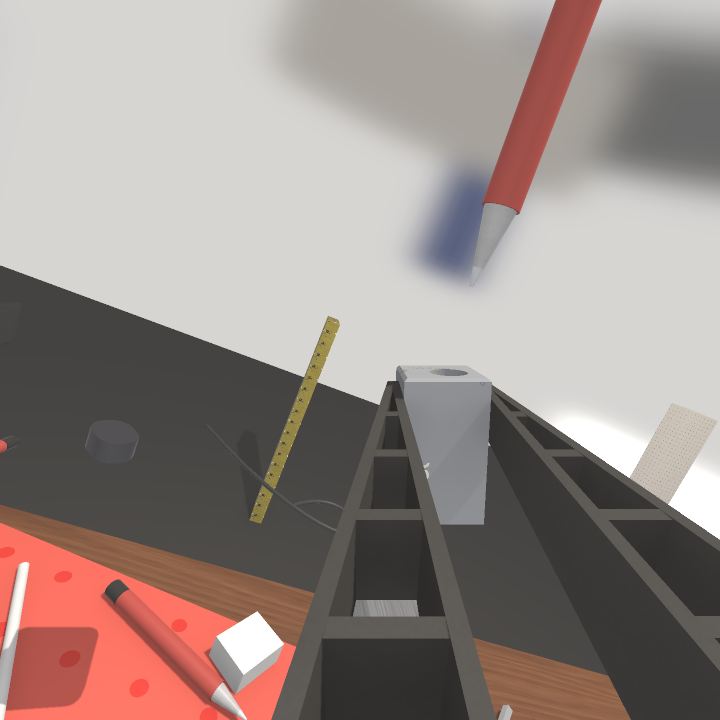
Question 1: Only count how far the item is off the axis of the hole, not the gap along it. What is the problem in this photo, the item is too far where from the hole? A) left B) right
B
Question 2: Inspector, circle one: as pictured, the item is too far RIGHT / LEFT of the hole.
Right
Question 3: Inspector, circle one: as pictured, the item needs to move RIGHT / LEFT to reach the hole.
Left
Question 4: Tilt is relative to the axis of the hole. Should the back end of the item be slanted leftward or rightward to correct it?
It should be slanted leftward.
